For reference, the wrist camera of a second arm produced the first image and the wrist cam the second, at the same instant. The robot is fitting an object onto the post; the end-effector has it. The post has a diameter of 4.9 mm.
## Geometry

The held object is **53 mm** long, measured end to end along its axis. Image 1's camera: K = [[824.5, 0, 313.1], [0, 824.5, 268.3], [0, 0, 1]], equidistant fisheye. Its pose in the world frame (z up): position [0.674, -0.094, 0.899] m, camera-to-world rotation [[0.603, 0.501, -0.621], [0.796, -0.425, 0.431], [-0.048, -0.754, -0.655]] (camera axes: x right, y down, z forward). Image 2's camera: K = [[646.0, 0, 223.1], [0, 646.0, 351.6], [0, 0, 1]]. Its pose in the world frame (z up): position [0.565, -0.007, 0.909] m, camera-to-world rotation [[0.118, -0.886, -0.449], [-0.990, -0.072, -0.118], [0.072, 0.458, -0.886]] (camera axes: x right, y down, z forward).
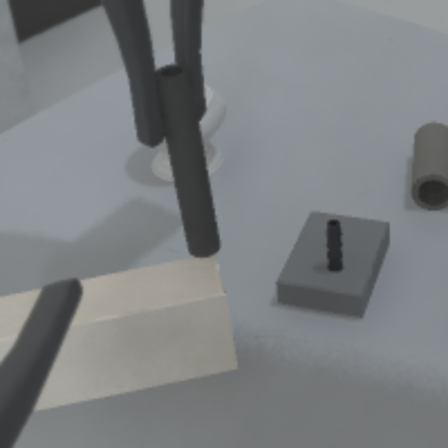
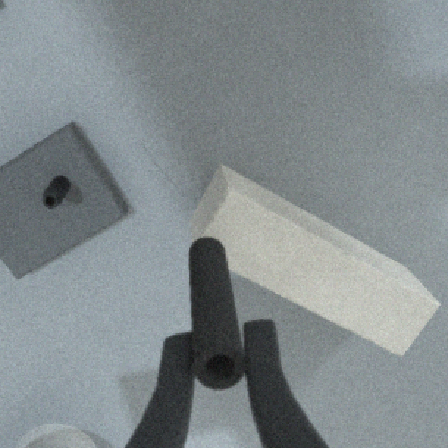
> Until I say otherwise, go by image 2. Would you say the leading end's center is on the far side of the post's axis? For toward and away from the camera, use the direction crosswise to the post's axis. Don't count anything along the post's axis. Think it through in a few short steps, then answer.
Image 2: leading end at (207, 254), post at (50, 200)
Image 1: leading end at (204, 248), post at (333, 223)
Let g be the gap along the axis, d the offset away from image 2's camera, and s the offset to the right in image 2
s ≈ 38.9 mm
In image 2 it looks -10.7 mm out along the axis: 0.3 g + 0.88 d - 0.38 s = -10.7
In image 1 it looks -5.4 mm out along the axis: 0.79 g + 0.54 d - 0.3 s = -5.4
Solving: g = 6.2 mm, d = 2.5 mm
Answer: Yes
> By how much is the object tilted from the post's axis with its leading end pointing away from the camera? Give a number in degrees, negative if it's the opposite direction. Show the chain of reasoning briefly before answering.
Leading end at (207, 254)
50 mm back along its center line: (218, 359)
If it were straight, that would be at (221, 347)
The difference has a component of 12.5 px away from the camera
At about 5.16 px/mm, that's 12.5 / 5.16 = 2.4 mm
Its back end leans asin(2.4 / 50) = 3° that way, so its leading end points towards the camera
Answer: -3
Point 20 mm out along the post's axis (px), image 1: (331, 165)
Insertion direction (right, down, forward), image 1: [0.05, 0.75, 0.66]
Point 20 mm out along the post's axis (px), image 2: (34, 224)
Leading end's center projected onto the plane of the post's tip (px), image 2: (205, 246)
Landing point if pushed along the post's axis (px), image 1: (207, 265)
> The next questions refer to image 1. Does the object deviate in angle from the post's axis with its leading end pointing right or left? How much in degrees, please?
Right, 1°
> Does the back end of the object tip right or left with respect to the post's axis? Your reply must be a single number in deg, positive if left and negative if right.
1
